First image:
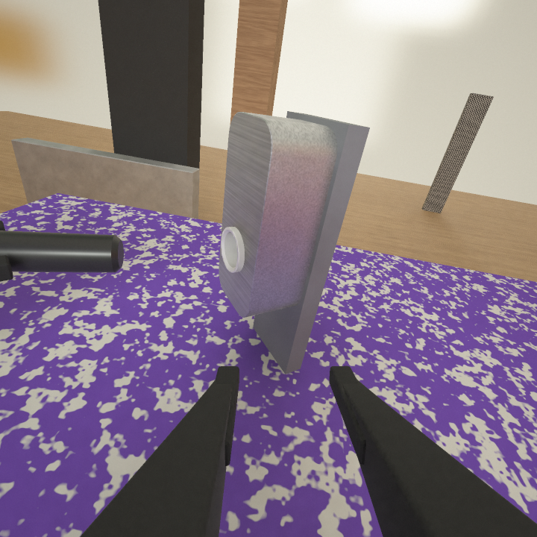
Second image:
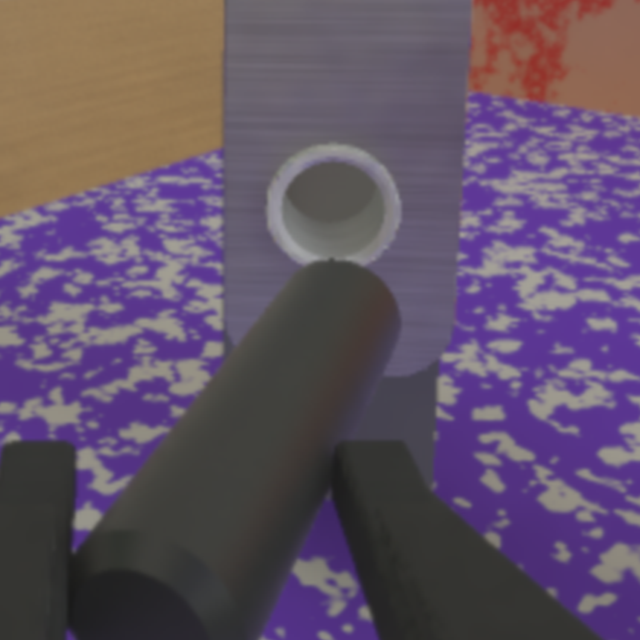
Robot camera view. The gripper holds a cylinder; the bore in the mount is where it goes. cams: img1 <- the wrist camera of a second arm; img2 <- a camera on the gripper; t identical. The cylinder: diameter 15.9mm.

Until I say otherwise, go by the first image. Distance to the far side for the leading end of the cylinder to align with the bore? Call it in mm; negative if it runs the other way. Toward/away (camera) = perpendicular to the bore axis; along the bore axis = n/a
1

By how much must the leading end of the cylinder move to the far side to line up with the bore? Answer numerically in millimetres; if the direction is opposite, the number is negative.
1

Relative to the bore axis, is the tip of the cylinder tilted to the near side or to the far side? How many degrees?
near side, 14 deg

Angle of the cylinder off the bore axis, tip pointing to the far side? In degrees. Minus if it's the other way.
-14

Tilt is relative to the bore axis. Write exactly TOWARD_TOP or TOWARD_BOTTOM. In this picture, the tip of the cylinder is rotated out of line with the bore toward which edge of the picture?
TOWARD_BOTTOM

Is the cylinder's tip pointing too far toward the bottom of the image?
Yes

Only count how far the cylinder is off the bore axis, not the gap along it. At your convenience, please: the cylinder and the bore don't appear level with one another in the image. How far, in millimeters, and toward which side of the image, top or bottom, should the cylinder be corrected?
Toward the bottom, 3 mm

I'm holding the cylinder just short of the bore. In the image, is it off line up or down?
up
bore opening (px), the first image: x=229, y=250
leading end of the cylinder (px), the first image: x=120, y=254
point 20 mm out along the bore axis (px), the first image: x=190, y=254
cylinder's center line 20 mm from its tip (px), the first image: x=66, y=252
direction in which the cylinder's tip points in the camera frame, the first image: [0.96, 0.01, 0.27]
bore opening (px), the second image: x=332, y=212
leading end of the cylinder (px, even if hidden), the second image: x=342, y=310
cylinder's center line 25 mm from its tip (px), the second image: x=288, y=398
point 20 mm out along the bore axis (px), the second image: x=336, y=253
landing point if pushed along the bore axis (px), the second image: x=331, y=192
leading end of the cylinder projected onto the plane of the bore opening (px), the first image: x=229, y=243
